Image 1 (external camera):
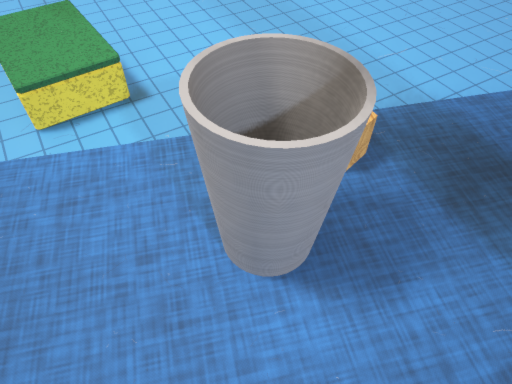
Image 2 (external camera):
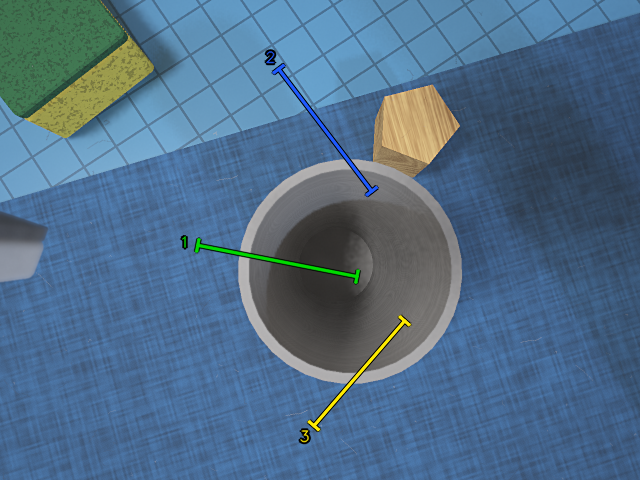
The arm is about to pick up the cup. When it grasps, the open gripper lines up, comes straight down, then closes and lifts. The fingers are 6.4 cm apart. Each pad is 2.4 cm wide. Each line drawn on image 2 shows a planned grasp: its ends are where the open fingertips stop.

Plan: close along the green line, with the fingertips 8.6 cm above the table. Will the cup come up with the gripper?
Yes.
